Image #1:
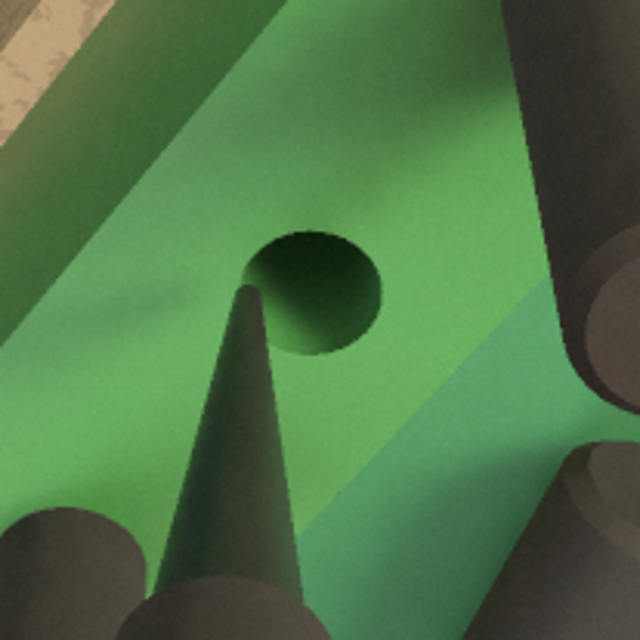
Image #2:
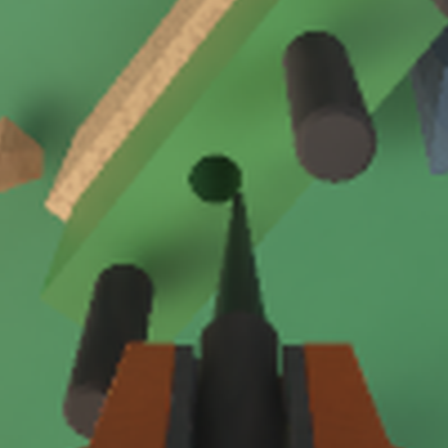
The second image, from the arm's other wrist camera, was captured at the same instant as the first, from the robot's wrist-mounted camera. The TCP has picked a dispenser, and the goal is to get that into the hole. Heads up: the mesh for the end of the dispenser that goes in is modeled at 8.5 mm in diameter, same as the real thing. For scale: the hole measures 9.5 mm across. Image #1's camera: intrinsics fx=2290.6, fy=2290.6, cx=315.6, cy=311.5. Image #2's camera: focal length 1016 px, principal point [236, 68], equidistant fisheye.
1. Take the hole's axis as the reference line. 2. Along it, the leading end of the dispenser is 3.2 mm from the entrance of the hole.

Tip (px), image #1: [247, 296]
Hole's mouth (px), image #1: [310, 294]
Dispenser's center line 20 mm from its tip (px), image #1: [238, 445]
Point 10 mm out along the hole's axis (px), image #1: [310, 374]
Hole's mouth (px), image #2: [215, 179]
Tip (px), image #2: [238, 195]
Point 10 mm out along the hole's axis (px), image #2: [214, 202]
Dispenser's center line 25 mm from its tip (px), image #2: [238, 274]
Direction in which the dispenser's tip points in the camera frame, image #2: [0.00, -0.37, 0.93]
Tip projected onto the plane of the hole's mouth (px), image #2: [238, 188]
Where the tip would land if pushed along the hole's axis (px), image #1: [248, 272]

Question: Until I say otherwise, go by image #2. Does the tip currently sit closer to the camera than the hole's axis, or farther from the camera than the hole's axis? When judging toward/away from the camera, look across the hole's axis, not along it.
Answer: Farther

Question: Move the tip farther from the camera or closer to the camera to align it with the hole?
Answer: Closer

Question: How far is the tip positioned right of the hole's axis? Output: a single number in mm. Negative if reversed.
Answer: 4

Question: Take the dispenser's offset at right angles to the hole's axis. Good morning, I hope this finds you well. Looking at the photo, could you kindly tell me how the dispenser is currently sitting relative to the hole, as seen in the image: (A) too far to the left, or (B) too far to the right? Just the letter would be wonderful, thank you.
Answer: B

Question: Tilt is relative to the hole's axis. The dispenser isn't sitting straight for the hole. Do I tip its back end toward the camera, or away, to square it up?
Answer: Toward

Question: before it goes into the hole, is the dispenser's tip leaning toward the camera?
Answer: yes

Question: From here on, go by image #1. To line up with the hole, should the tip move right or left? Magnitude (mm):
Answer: 4 mm right

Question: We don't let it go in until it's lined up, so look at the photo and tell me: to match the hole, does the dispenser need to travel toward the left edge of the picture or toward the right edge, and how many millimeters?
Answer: Toward the right edge, 4 mm
